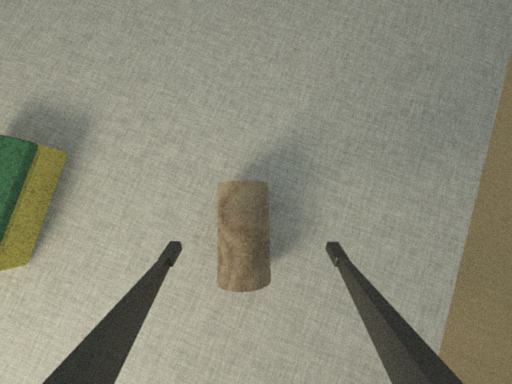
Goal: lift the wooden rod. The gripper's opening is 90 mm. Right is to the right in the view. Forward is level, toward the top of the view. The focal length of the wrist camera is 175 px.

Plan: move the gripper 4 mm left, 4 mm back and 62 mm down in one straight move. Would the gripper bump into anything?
Yes.

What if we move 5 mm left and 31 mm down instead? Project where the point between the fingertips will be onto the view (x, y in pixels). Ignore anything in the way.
(248, 238)

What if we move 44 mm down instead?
(254, 235)
